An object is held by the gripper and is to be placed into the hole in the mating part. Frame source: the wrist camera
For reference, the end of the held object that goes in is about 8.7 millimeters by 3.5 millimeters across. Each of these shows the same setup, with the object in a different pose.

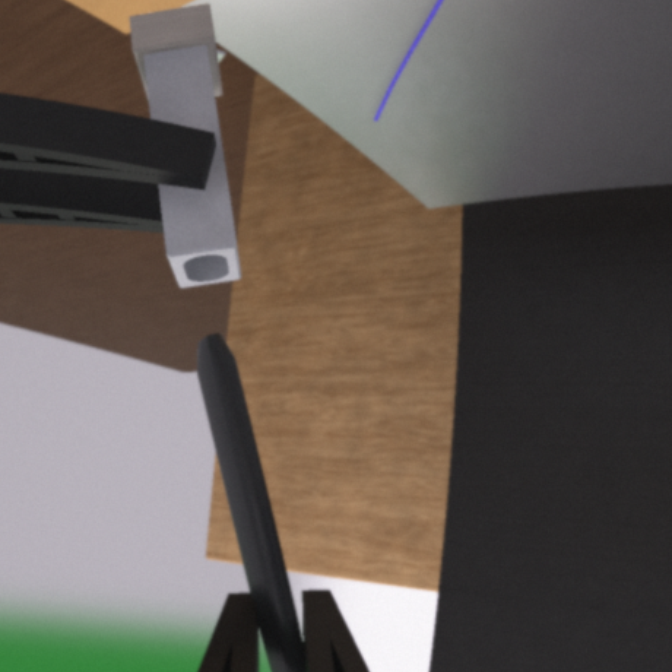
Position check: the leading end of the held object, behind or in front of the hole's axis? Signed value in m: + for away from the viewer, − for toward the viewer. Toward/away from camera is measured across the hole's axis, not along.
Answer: -0.0085
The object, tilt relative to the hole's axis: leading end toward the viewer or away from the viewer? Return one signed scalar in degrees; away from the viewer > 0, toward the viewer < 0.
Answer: -4
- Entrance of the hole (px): (206, 268)

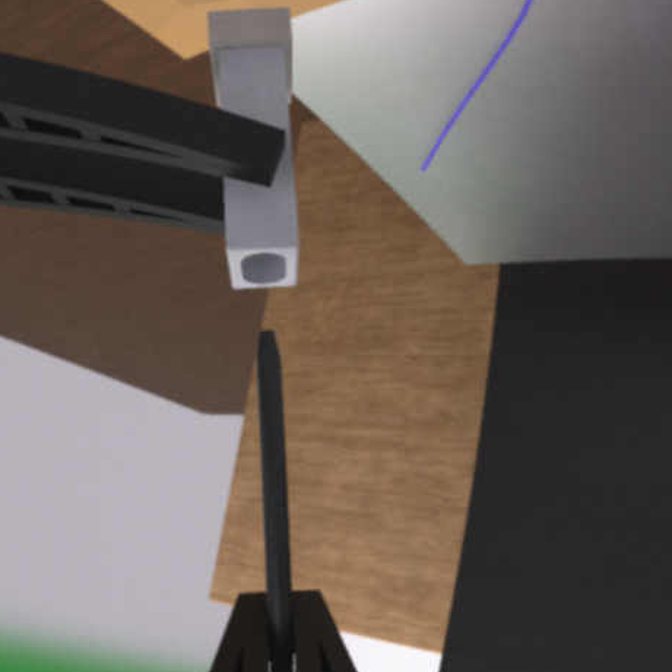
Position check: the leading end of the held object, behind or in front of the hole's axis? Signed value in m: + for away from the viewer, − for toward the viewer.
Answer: 0.0000
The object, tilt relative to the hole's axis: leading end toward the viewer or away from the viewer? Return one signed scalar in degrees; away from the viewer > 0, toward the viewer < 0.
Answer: 0
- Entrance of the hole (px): (263, 269)

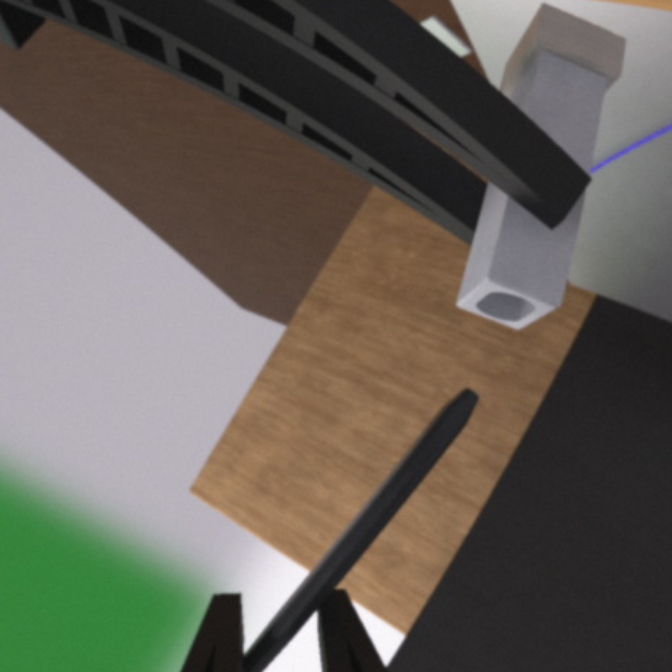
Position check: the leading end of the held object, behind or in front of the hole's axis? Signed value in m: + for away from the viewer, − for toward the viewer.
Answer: 0.0031
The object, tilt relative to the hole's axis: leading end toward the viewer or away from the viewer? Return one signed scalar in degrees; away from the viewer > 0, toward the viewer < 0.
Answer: -2
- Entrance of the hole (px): (504, 307)

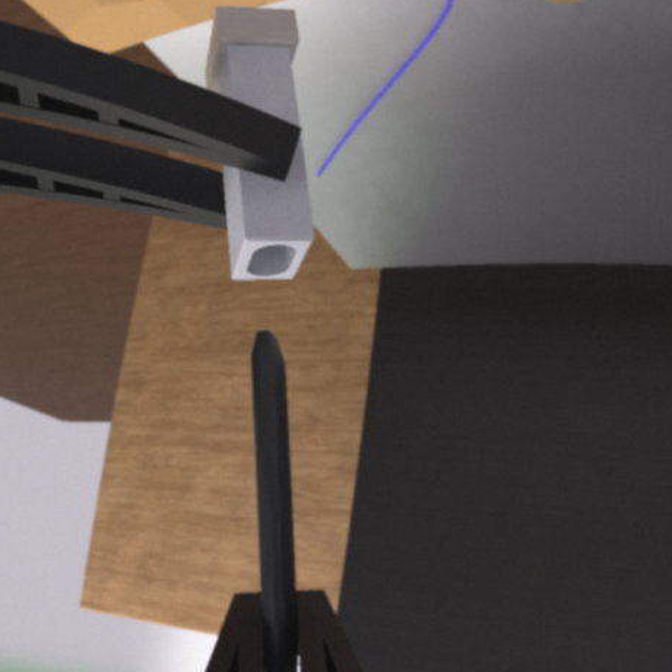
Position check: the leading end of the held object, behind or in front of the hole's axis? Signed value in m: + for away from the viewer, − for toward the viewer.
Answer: -0.0022
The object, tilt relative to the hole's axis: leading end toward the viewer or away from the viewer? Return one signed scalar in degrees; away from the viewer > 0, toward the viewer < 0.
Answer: 0
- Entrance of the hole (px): (271, 261)

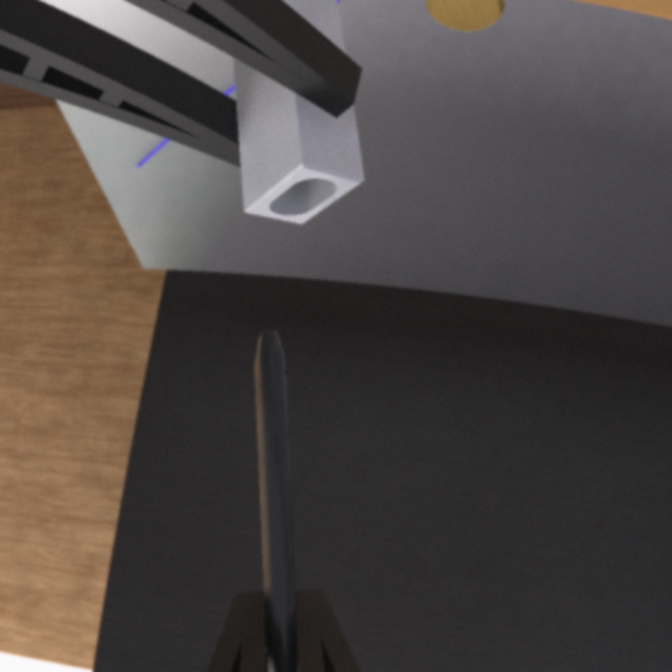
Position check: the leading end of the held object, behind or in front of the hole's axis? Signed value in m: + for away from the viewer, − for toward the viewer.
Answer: 0.0090
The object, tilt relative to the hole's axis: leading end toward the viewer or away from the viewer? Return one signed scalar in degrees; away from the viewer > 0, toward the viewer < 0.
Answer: 1
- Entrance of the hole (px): (302, 197)

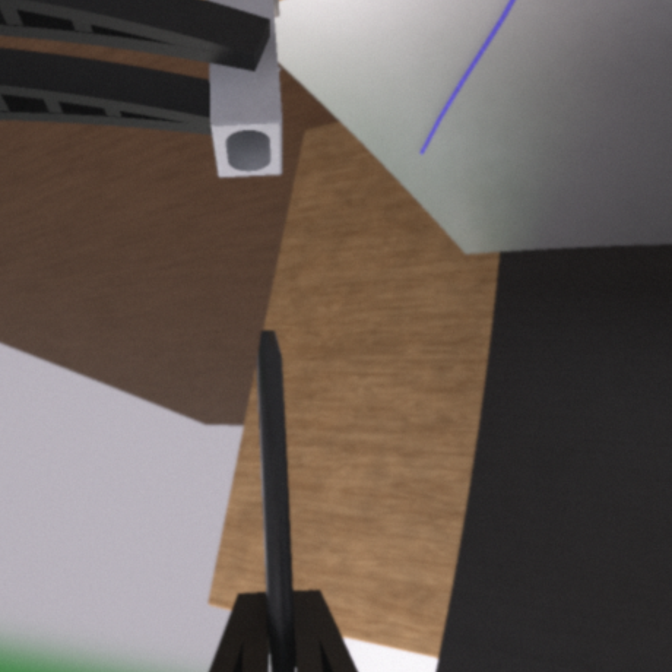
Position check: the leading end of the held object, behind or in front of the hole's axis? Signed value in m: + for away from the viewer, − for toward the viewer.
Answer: 0.0053
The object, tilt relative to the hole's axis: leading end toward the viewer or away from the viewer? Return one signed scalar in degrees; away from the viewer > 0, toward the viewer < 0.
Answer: -1
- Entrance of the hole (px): (248, 151)

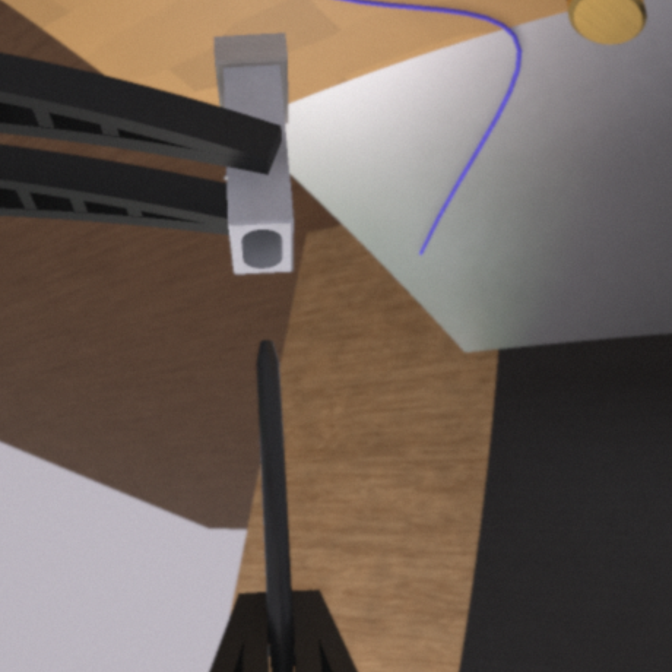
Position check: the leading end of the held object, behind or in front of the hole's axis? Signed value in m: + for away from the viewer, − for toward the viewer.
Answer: -0.0006
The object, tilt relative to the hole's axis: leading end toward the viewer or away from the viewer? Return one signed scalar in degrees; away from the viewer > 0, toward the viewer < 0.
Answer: 0
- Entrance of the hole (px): (262, 249)

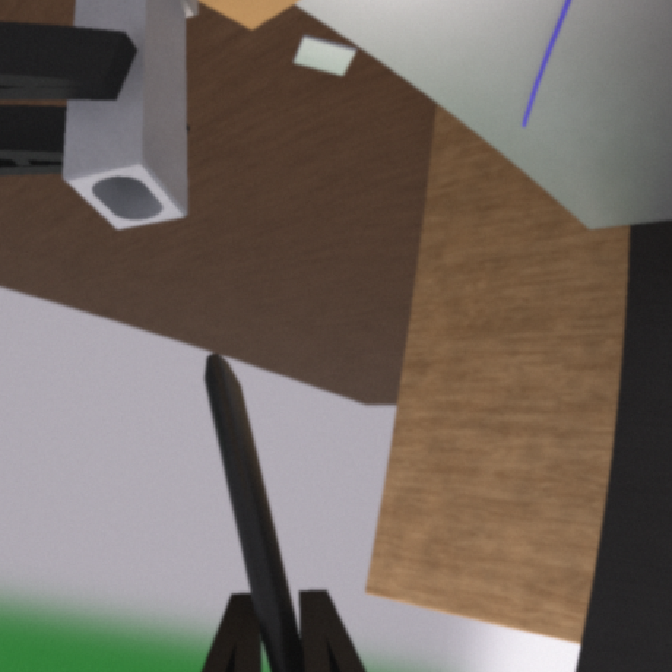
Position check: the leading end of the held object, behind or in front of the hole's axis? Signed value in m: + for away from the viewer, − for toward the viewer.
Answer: 0.0303
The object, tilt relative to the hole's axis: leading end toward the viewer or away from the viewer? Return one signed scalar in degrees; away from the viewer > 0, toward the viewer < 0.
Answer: 14
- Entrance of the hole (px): (128, 199)
